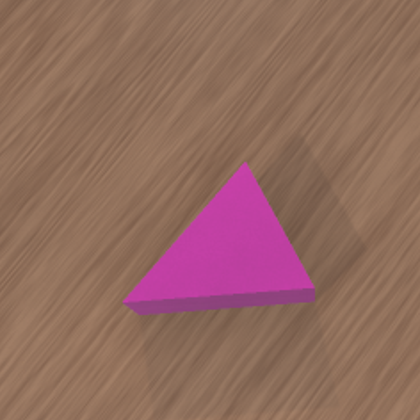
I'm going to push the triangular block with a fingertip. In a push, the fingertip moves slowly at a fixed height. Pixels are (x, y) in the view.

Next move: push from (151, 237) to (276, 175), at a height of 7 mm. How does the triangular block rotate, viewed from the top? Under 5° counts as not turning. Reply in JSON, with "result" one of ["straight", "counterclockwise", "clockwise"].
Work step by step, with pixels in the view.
In the view, it goes mostly right.
The center of mass is at (232, 258).
The push's line passes above the center of mass.
Pushing right, above the center of mass, turns it clockwise.
Answer: {"result": "clockwise"}
